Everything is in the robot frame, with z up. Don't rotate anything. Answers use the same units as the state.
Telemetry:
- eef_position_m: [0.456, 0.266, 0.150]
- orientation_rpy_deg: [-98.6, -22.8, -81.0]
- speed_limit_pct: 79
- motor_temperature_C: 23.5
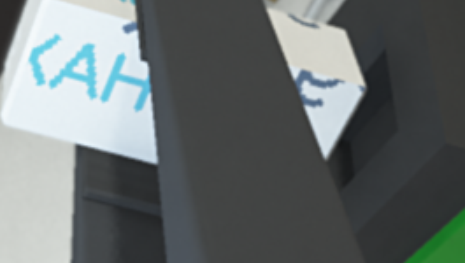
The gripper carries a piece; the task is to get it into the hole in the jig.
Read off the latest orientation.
[-98.6, -22.8, -81.0]
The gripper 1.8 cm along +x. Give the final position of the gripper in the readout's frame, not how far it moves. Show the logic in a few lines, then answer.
Now at [0.456, 0.266, 0.150]
Move by [0.018, 0.000, 0.000]
x: 0.456 + 0.018 = 0.474
y: 0.266 + 0.000 = 0.266
z: 0.150 + 0.000 = 0.150
So: [0.474, 0.266, 0.150]
